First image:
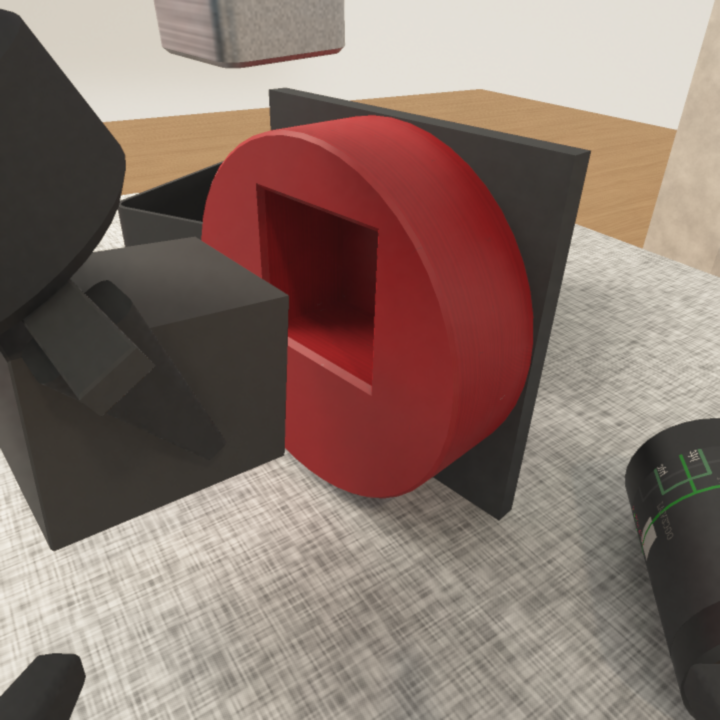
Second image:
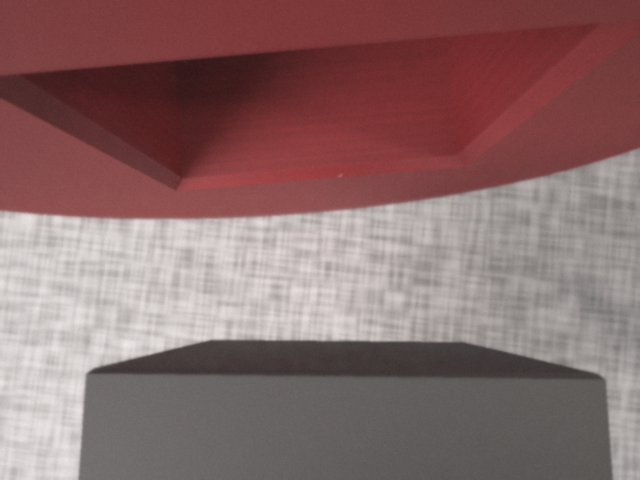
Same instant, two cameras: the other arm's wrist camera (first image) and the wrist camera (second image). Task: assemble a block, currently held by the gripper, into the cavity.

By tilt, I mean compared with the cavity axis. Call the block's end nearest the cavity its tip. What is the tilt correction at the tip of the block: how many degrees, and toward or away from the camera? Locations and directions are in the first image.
2° away from the camera
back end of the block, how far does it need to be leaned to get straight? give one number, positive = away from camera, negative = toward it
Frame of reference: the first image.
-2°
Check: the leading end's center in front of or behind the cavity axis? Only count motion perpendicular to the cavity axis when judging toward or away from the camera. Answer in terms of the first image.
Behind
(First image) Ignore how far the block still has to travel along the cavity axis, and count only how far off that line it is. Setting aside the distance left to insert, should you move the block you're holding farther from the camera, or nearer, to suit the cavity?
Nearer
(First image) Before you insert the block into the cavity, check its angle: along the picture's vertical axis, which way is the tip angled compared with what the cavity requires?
Down
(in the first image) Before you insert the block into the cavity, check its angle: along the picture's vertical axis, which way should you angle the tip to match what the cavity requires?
Up
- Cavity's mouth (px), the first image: (313,288)
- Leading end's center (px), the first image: (240,343)
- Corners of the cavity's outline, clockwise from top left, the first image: (259,190), (373,233), (367,388), (268,329)
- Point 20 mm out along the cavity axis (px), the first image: (265,306)
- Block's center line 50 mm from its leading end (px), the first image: (74,388)
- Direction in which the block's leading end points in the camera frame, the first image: [0.77, -0.26, 0.59]
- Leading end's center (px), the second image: (338,350)
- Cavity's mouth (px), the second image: (316,140)
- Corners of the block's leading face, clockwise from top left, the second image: (93,367), (212,339), (463,341), (597,373)
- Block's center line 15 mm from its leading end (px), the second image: (338,451)
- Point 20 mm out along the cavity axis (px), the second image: (327,281)
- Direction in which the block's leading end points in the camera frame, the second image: [0.01, -0.99, 0.14]
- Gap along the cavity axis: 31.0 mm
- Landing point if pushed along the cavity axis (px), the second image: (322,154)
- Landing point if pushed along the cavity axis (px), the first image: (315,312)
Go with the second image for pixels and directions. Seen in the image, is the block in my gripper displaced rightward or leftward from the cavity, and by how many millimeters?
Rightward, 0.8 mm
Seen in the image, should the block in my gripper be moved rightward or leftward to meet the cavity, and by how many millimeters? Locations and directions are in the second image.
Leftward, 0.8 mm
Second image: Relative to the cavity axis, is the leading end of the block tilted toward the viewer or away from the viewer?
Away
